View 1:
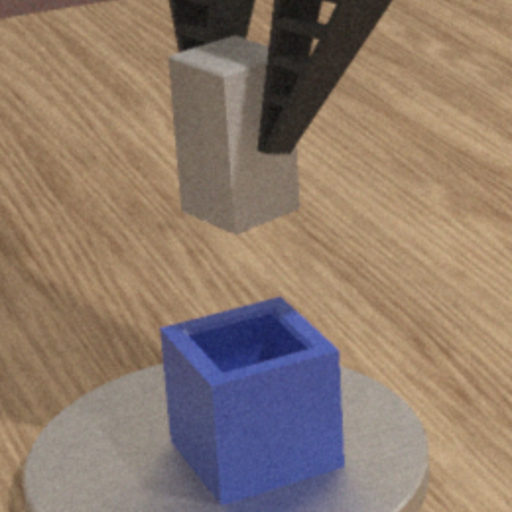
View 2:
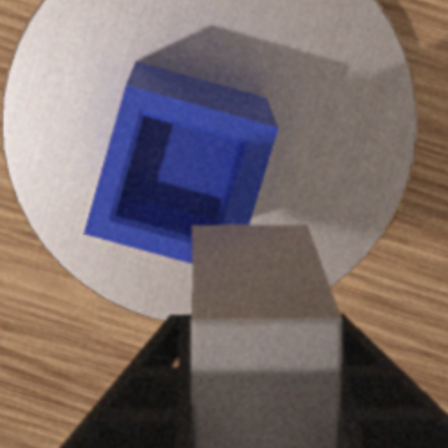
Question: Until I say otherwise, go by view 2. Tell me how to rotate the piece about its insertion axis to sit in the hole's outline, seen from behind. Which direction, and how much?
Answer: Clockwise, 16 degrees

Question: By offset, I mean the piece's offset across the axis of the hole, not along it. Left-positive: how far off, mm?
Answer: -11.7 mm

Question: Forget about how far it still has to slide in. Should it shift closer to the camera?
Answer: Yes
